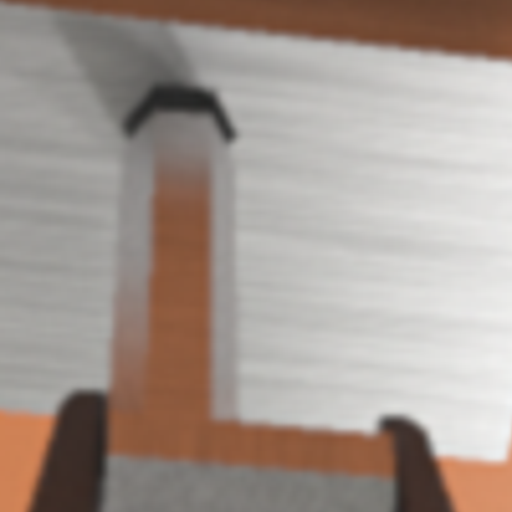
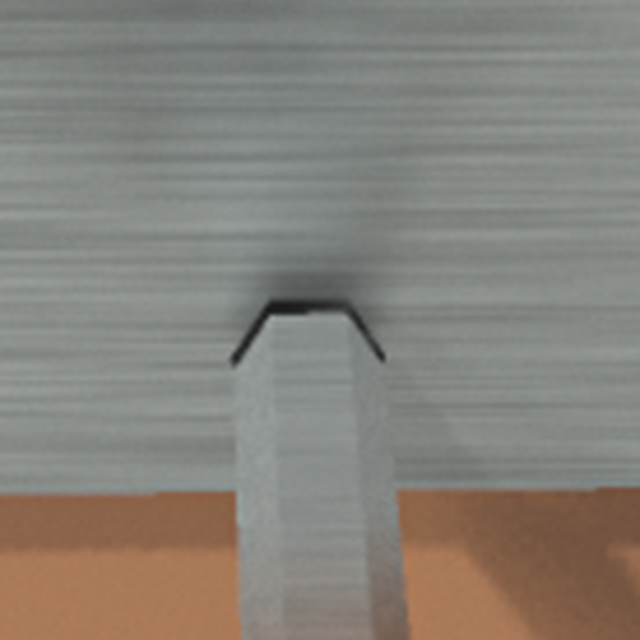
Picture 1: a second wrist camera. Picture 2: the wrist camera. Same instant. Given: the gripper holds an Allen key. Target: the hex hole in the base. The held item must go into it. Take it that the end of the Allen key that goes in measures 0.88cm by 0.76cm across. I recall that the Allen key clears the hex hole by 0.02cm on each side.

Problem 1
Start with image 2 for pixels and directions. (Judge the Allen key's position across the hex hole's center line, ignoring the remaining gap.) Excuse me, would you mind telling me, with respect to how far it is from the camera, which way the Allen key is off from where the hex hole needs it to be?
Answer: Too near the camera
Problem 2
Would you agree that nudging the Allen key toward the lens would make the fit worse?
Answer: Yes
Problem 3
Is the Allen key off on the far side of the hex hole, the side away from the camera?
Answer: No
